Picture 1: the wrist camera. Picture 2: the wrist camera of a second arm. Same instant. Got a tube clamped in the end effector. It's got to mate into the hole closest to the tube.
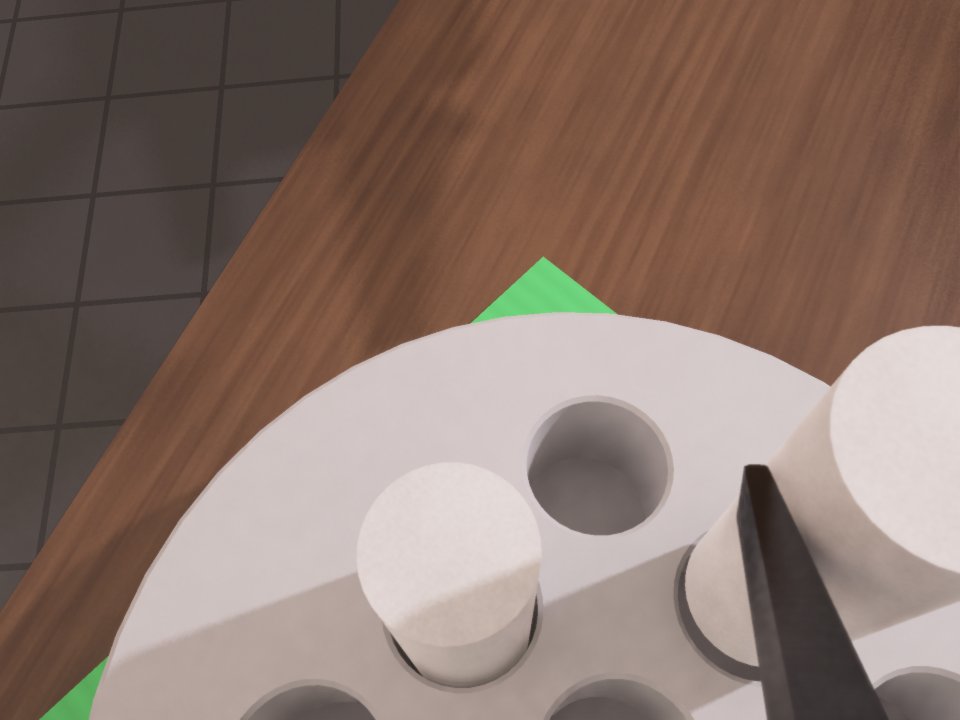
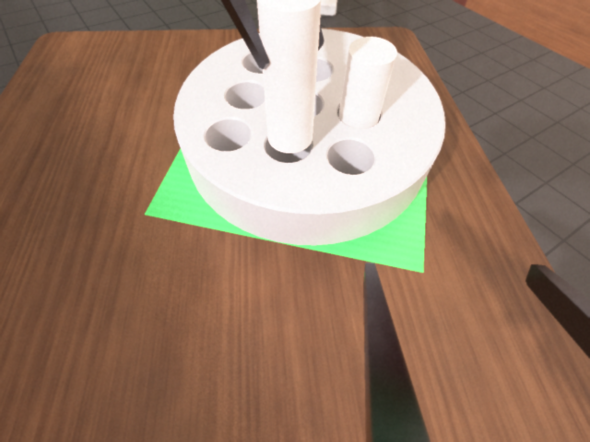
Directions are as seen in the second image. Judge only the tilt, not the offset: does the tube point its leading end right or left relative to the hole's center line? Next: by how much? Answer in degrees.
1° right

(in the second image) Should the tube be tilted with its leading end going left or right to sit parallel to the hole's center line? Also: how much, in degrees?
1° left

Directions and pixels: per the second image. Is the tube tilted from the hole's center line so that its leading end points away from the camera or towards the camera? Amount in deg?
1° towards

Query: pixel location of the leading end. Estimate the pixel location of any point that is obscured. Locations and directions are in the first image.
[757, 591]

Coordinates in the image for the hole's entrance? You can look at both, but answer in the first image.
[755, 600]

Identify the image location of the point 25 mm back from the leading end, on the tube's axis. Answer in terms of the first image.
[796, 563]

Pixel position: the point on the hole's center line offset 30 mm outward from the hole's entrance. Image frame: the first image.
[801, 566]

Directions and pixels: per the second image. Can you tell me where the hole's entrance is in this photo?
[288, 144]

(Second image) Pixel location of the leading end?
[290, 137]

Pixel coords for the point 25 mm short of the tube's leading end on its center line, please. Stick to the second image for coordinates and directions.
[290, 106]

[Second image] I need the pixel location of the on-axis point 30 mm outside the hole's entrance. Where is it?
[288, 107]

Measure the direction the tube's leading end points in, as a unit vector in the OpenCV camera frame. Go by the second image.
[-0.01, 0.54, 0.84]

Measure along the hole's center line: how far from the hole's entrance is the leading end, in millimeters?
5.9 mm

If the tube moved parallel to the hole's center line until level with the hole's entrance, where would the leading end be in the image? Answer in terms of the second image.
[290, 144]

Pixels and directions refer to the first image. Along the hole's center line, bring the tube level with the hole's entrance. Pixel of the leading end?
[750, 597]
